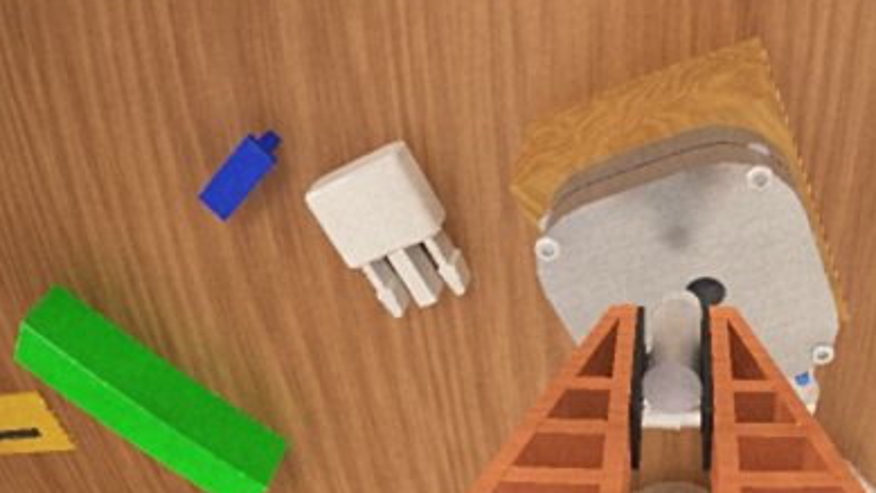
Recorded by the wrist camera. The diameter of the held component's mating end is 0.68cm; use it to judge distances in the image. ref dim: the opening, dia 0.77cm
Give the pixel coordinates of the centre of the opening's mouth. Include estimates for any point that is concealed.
(705, 294)

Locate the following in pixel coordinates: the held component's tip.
(681, 302)

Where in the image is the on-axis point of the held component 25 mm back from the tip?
(672, 376)

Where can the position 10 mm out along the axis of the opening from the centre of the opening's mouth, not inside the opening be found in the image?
(707, 328)

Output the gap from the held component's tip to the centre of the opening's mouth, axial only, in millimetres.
9 mm

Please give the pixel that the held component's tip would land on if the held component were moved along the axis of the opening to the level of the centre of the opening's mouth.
(680, 270)

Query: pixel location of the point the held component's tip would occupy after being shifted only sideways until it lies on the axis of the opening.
(707, 326)

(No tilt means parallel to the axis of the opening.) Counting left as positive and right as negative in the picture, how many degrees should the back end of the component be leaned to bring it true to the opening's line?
-3°

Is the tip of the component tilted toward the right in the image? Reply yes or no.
yes

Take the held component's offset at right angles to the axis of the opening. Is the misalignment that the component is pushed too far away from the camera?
No

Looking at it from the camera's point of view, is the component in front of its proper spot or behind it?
front

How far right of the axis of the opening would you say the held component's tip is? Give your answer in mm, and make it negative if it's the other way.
-4

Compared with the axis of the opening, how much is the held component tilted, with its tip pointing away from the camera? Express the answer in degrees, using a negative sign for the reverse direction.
13

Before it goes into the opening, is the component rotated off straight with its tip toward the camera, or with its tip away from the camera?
It's rotated with its tip away from the camera.
